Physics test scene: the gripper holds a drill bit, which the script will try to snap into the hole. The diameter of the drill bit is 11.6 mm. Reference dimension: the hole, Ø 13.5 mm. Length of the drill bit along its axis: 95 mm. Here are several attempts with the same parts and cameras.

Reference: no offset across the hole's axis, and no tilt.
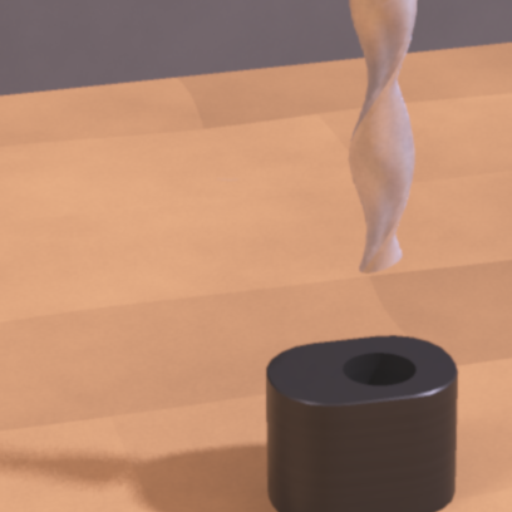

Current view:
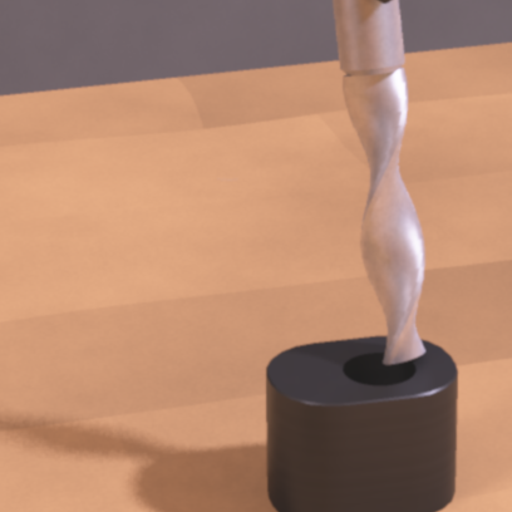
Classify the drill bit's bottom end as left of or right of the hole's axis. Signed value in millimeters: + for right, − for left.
5

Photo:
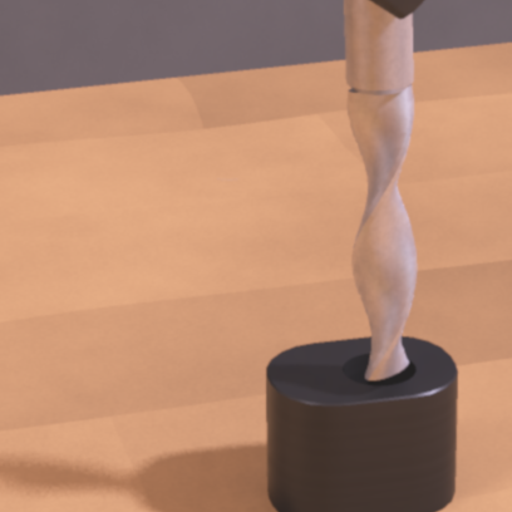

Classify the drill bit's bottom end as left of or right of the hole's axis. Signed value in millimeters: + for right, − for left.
1

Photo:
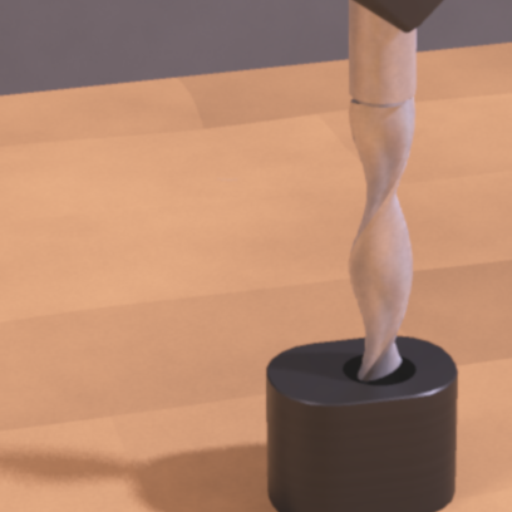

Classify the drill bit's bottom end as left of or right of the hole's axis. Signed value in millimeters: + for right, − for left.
0

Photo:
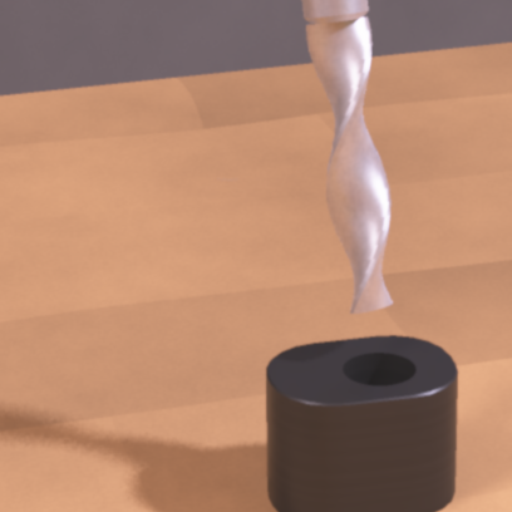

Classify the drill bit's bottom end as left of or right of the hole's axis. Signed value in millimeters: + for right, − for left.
-2

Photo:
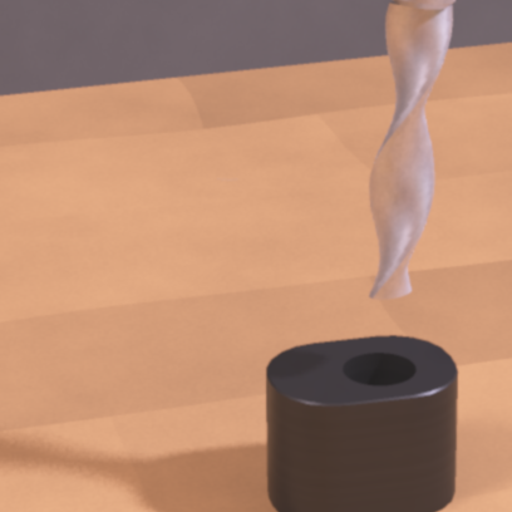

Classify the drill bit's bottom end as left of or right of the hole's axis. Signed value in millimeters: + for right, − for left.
2

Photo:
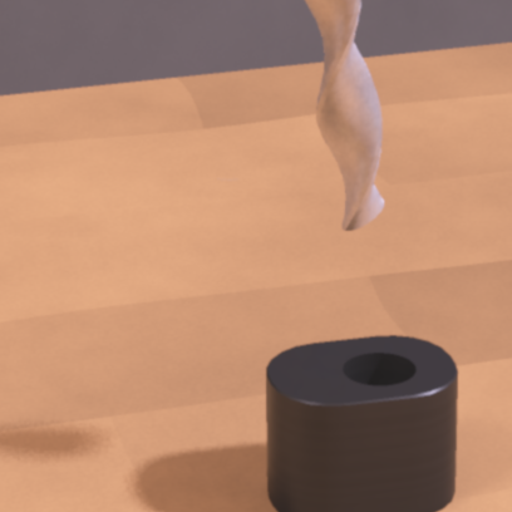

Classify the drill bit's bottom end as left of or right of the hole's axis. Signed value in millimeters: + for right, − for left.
-3

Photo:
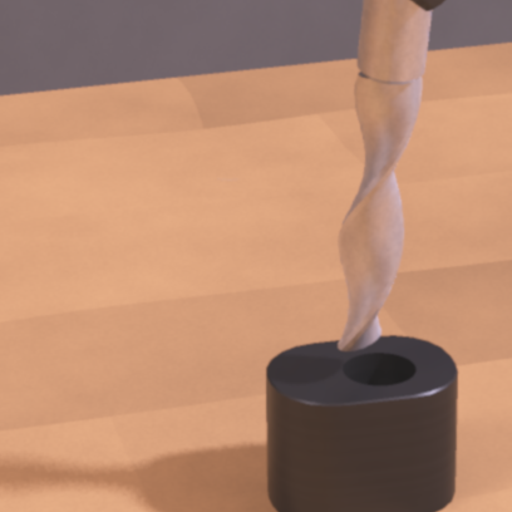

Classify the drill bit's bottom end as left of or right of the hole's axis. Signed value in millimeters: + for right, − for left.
-4
